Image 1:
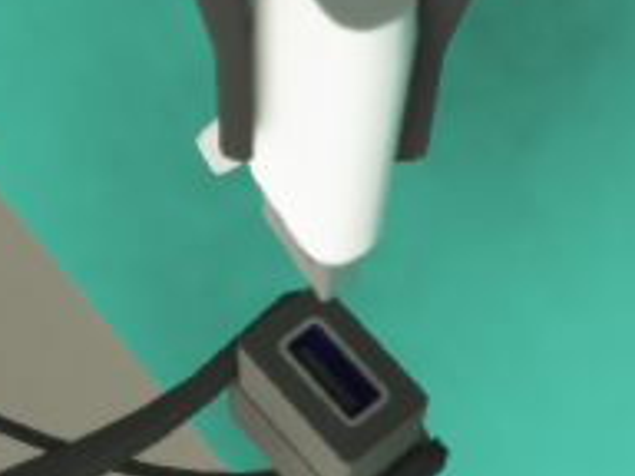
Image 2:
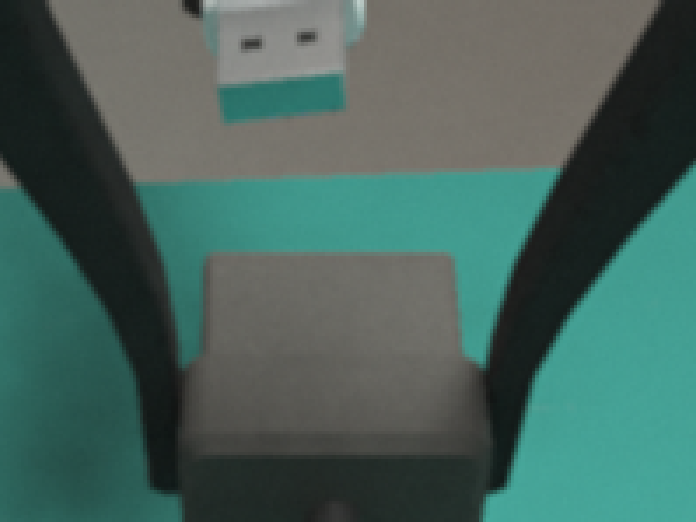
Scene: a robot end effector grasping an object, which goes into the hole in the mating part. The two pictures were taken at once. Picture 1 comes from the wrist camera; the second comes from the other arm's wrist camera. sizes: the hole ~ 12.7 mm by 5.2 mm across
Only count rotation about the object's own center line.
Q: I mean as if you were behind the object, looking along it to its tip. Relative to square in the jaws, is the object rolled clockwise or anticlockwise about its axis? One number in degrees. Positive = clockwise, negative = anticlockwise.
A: -32

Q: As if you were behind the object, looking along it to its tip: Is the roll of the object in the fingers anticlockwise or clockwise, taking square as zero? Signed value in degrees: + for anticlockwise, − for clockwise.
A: 32

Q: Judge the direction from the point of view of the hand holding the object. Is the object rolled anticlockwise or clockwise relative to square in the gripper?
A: Anticlockwise

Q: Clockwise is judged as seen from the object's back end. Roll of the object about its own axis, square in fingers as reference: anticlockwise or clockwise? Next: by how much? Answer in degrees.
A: Anticlockwise, 32 degrees
